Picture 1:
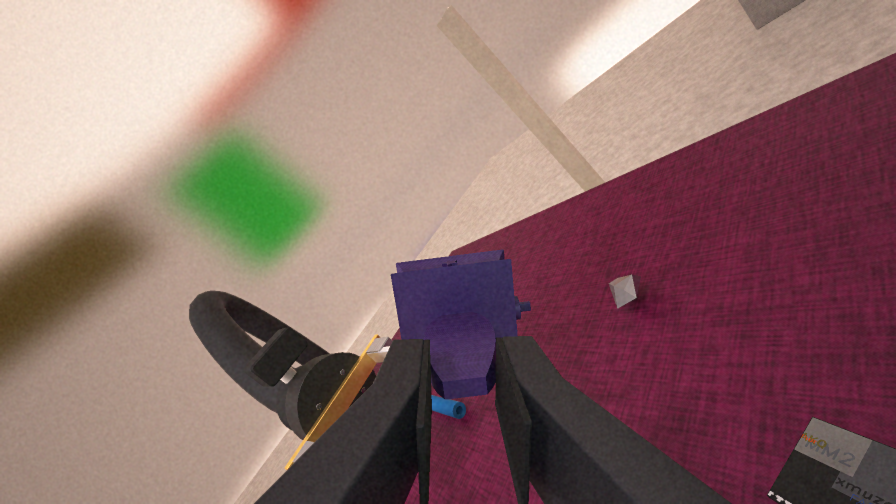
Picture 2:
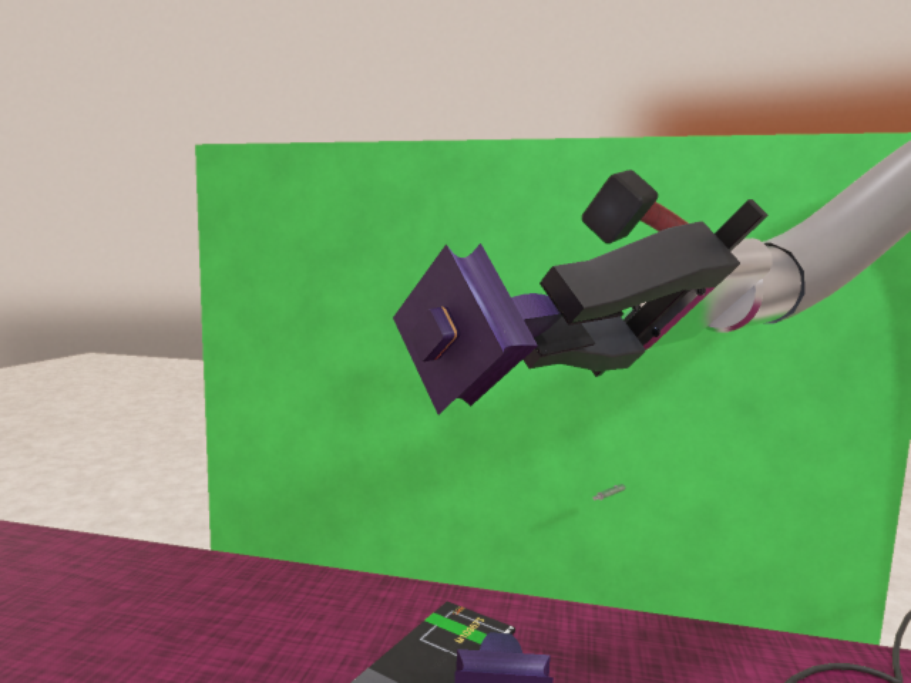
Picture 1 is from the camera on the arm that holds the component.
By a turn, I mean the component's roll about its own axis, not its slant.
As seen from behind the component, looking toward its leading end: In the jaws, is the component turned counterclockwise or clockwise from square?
Counterclockwise
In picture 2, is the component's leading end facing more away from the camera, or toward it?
Toward
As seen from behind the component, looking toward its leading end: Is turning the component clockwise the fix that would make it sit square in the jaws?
Yes
